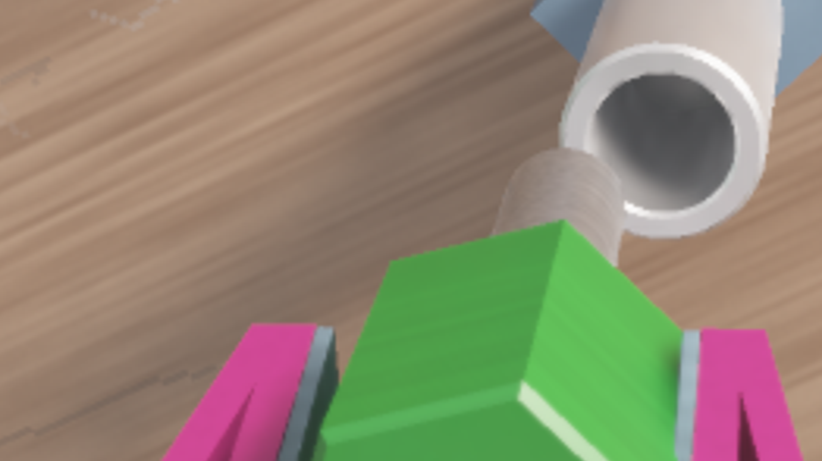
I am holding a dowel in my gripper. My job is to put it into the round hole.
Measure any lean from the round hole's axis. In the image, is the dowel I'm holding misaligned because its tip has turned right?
No
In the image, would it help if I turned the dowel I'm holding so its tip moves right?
Yes
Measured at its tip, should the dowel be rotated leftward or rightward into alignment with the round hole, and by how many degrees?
Rightward, 2°
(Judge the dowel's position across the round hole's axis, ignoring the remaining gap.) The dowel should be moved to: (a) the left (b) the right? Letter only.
b
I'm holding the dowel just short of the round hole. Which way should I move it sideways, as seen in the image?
Right.
